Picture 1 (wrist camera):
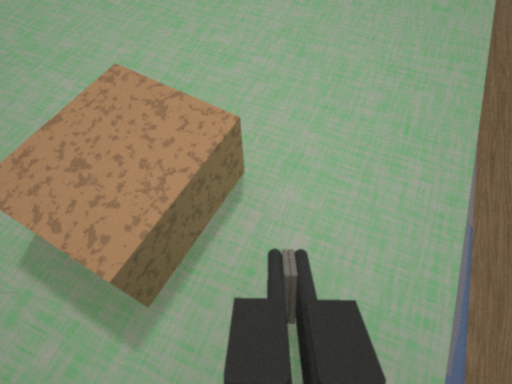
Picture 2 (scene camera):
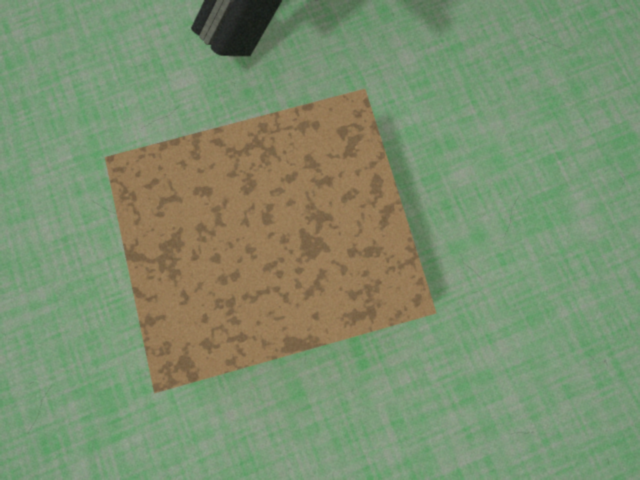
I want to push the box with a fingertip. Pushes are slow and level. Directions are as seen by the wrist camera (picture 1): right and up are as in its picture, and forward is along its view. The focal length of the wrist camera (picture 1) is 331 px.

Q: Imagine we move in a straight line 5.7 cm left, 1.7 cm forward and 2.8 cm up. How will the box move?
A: It slides along with almost no turn.

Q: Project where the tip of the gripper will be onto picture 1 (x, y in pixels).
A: [163, 205]

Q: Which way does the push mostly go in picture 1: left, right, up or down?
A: left

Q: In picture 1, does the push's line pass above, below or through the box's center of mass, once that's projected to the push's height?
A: Through it

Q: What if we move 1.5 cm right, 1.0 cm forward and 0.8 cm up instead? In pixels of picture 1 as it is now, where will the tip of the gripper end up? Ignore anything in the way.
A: [316, 249]
